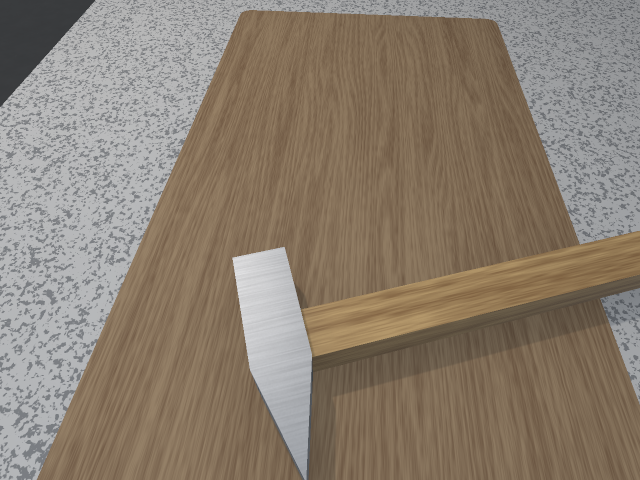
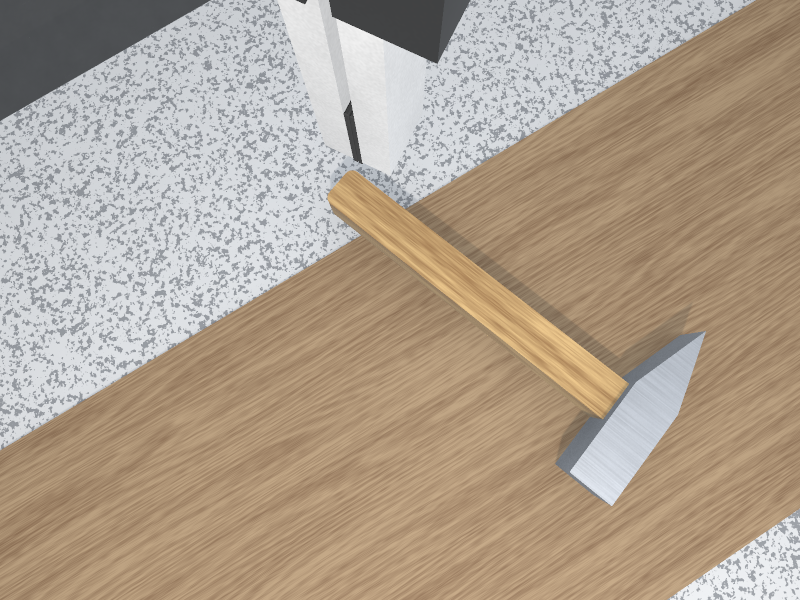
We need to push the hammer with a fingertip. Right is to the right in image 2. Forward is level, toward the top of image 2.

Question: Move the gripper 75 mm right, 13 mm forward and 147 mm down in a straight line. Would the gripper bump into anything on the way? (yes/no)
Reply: no
